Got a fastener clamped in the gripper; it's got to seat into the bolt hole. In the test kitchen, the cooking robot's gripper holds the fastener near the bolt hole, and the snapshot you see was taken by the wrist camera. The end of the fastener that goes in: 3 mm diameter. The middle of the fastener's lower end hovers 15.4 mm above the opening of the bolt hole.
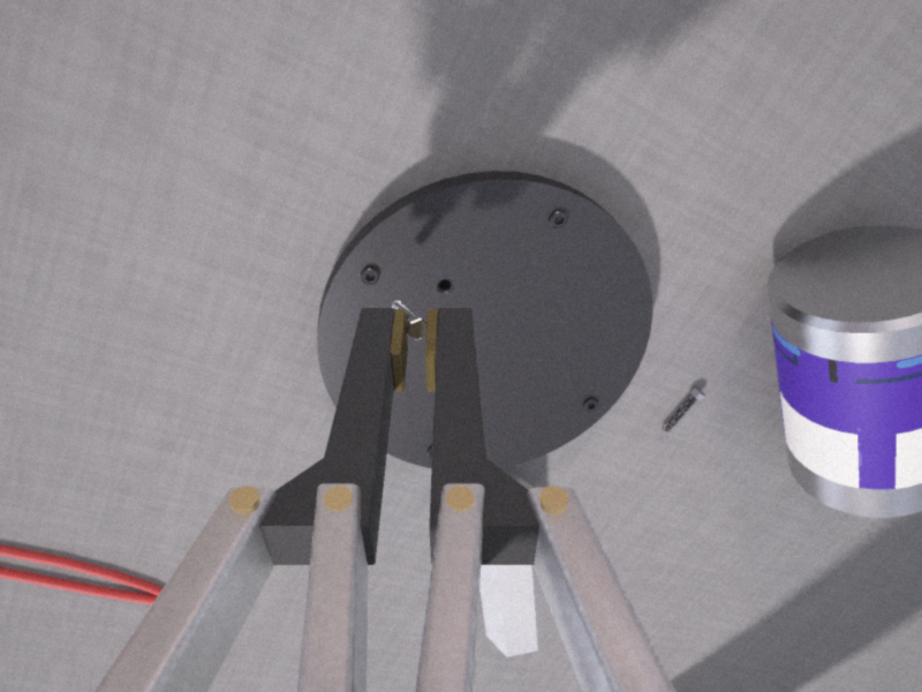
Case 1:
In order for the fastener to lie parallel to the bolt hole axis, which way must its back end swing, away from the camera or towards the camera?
away

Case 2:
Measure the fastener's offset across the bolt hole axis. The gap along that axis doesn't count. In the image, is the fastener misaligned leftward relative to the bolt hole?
Yes

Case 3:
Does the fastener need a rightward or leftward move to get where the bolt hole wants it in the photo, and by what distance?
Rightward, 13.4 mm

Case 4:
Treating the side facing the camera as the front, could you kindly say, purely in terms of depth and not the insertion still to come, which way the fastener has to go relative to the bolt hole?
Toward the back

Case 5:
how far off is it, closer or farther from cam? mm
closer, 6.1 mm

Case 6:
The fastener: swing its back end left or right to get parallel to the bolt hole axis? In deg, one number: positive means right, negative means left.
-13

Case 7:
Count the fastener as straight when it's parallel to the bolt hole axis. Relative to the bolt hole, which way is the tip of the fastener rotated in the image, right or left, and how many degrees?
Left, 13 degrees

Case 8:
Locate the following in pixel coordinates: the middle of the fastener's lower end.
(397, 305)

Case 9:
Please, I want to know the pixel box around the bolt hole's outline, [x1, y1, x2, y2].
[439, 281, 451, 292]

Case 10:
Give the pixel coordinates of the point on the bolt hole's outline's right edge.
(451, 285)

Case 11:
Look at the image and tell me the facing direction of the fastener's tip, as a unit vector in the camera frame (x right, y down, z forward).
[-0.34, -0.33, 0.88]

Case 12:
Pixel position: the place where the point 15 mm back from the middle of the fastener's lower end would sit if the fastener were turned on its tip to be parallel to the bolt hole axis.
(402, 337)

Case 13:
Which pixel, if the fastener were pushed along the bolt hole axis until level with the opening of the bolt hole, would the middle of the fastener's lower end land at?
(392, 278)
